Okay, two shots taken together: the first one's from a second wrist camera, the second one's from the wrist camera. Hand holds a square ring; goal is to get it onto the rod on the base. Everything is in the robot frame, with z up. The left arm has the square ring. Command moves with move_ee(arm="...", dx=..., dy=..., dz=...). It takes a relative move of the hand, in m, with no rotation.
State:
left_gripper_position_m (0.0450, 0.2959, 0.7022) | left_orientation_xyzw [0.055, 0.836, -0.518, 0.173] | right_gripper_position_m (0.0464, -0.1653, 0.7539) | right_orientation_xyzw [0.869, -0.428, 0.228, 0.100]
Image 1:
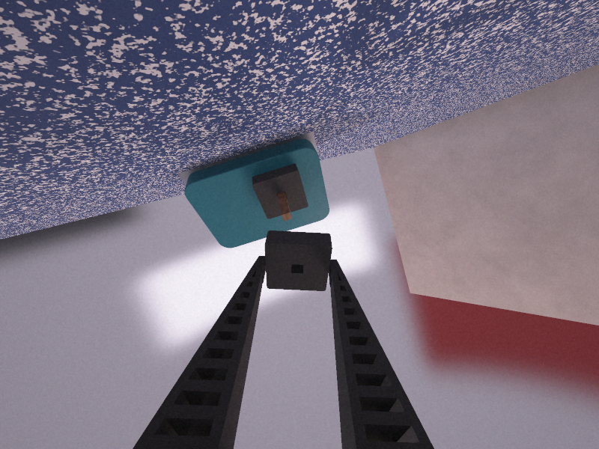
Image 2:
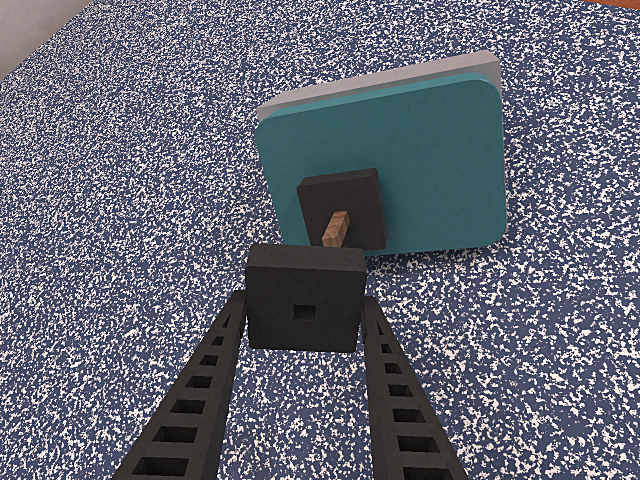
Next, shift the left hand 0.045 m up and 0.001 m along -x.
move_ee(arm="left", dx=-0.0010, dy=0.0000, dz=0.0450)

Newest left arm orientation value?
[0.055, 0.836, -0.518, 0.173]
